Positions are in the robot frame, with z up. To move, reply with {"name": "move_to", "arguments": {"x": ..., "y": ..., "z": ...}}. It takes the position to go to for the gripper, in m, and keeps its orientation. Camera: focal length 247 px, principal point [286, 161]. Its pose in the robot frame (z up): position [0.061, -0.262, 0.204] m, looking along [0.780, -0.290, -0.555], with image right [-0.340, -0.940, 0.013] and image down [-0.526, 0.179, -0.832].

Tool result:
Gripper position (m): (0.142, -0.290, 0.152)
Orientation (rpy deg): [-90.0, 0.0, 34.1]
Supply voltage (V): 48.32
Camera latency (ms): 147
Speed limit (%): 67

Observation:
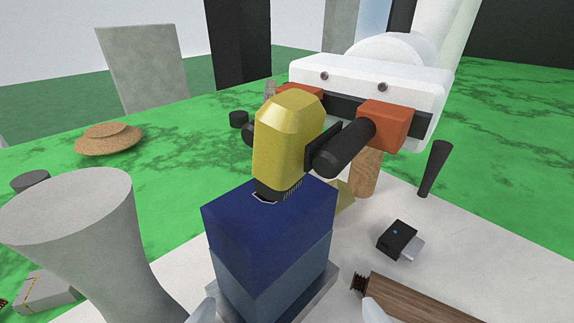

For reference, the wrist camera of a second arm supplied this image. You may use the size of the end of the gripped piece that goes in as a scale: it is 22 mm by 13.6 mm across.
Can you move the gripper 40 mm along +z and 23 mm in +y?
{"name": "move_to", "arguments": {"x": 0.142, "y": -0.267, "z": 0.192}}
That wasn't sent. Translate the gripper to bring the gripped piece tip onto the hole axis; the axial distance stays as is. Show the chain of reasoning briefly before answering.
Now at (0.142, -0.290, 0.152)
Move by (0.026, -0.005, 0.000)
x: 0.142 + 0.026 = 0.168
y: -0.290 - 0.005 = -0.295
z: 0.152 + 0.000 = 0.152
Final answer: {"name": "move_to", "arguments": {"x": 0.168, "y": -0.295, "z": 0.152}}
